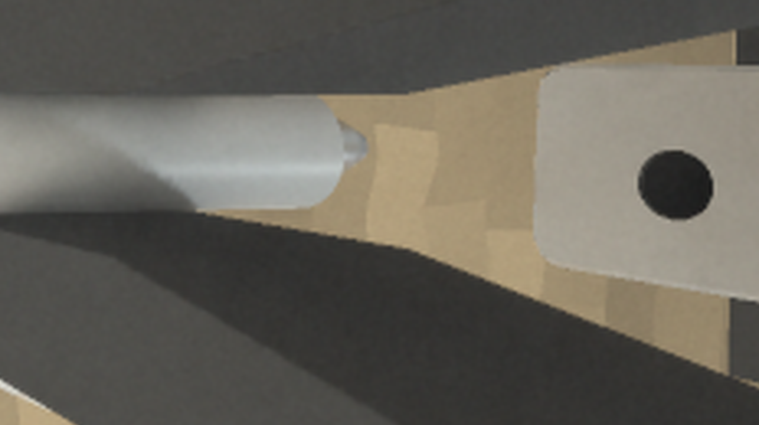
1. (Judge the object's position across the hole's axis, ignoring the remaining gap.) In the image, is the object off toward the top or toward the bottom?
Top
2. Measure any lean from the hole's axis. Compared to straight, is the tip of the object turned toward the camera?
No
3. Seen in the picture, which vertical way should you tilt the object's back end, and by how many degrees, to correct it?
Up, 4°
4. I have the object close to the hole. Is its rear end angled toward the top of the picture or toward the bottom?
Bottom
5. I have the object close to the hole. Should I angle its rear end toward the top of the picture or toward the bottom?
Top
